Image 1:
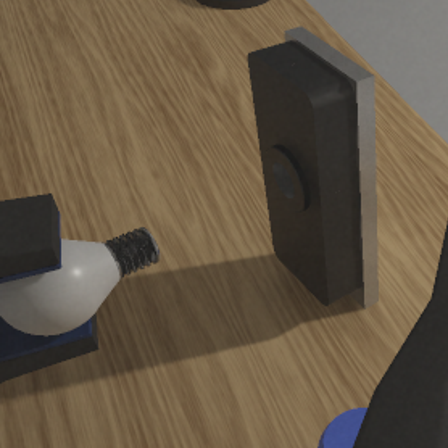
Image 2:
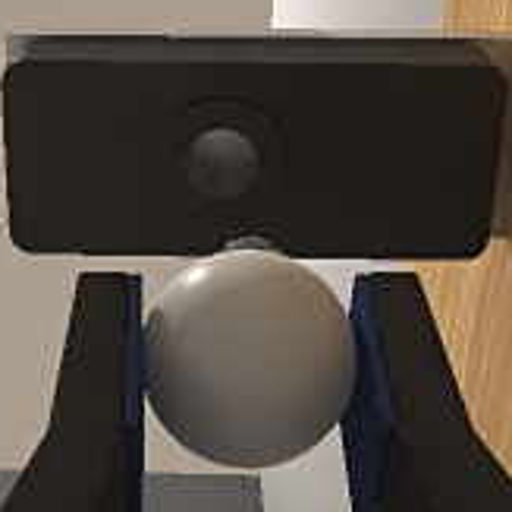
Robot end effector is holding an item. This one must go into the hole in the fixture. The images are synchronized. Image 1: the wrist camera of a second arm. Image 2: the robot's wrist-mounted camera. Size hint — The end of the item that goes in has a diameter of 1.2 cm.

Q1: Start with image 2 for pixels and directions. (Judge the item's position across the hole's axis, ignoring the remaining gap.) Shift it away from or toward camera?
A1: Toward
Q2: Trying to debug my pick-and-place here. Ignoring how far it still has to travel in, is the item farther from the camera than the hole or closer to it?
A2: Farther
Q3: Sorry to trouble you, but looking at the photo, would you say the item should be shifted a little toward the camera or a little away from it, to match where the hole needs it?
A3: toward
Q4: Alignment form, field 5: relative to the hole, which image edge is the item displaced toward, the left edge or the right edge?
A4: Right edge
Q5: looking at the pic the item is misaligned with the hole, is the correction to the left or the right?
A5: to the left
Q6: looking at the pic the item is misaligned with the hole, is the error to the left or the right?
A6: to the right
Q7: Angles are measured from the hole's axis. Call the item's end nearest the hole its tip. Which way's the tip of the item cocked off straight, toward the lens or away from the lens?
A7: Away
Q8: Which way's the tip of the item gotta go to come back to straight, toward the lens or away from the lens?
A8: Toward
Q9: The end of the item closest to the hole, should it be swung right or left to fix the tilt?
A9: It should be swung left.
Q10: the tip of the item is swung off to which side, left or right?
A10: right
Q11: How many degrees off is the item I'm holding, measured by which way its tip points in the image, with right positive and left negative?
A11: 2.7°
